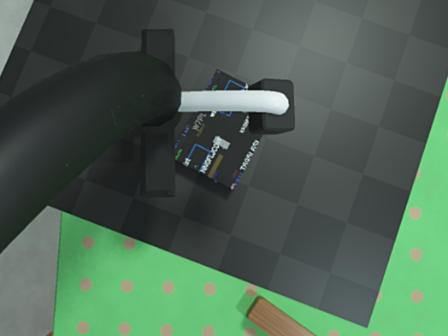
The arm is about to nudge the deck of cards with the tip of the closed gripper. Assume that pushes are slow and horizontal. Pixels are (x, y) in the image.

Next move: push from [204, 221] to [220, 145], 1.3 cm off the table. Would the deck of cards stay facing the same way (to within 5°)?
Yes.

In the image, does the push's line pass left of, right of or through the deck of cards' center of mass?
Through it

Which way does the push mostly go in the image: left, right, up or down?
up
